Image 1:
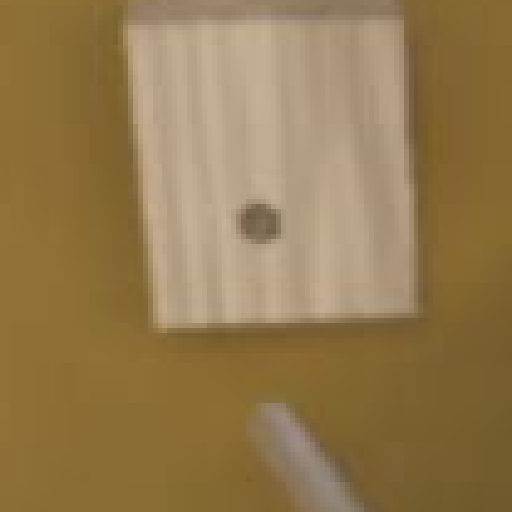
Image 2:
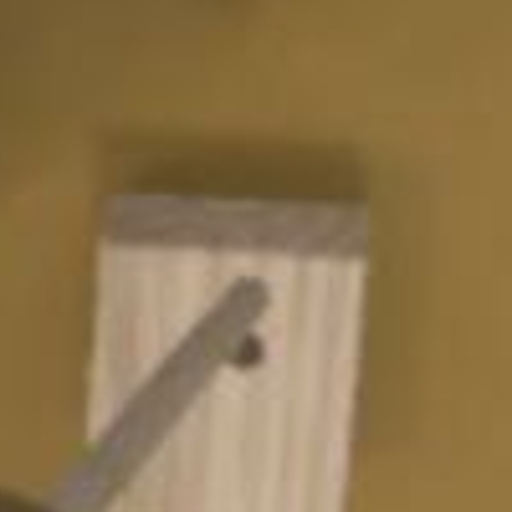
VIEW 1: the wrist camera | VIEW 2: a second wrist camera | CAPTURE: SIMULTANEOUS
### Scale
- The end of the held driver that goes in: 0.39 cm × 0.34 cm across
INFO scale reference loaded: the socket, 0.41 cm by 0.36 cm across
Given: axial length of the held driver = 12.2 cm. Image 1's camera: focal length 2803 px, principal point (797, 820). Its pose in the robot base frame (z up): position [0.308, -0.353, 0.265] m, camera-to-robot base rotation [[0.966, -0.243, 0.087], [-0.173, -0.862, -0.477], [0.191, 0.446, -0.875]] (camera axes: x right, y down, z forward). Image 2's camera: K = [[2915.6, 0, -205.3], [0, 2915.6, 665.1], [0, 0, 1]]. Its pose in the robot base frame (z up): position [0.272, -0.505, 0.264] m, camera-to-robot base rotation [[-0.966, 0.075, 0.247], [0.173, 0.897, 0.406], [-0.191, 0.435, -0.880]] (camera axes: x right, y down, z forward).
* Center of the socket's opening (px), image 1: (260, 223)
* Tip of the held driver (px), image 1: (268, 421)
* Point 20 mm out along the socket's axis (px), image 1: (265, 287)
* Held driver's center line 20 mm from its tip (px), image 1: (325, 500)
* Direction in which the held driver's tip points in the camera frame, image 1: [-0.38, -0.43, 0.82]
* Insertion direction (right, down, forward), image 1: [-0.19, -0.45, 0.87]
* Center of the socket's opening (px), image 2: (243, 350)
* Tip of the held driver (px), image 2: (249, 295)
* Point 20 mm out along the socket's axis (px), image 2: (230, 432)
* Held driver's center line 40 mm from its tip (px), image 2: (108, 466)
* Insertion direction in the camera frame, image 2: [0.19, -0.44, 0.88]
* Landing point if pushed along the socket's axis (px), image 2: (261, 225)
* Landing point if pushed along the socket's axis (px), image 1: (263, 352)

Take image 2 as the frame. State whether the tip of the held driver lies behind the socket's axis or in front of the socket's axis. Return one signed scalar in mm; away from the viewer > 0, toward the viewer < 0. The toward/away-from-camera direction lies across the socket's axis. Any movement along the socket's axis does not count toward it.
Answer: -11.7

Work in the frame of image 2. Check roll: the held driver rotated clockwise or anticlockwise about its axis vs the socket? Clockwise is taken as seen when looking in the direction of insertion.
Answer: Anticlockwise

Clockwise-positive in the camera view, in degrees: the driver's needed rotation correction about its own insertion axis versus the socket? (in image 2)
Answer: 21°

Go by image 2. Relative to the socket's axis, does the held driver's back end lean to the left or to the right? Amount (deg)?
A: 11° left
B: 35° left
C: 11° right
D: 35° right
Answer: A

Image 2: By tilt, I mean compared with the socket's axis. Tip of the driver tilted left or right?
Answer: Right

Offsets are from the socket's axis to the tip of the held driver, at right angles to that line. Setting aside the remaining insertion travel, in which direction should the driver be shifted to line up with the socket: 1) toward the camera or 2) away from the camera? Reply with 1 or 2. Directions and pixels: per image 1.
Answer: 1
